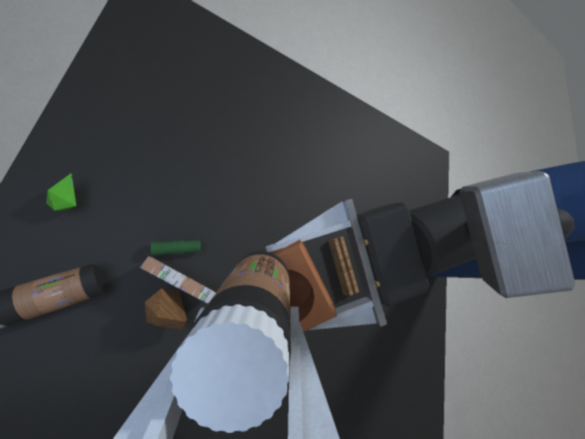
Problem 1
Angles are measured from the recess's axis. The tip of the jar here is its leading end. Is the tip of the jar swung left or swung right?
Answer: It's swung left.

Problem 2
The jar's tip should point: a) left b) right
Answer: b

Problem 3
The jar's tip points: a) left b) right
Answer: a

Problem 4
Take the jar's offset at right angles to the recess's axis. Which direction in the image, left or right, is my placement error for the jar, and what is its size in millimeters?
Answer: Left, 19.6 mm

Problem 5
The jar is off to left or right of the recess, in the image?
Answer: Left

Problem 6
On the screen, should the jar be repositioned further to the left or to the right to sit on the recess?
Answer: It should be repositioned further to the right.

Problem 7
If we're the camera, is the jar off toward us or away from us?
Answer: toward us

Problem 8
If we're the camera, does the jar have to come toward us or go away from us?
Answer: away from us
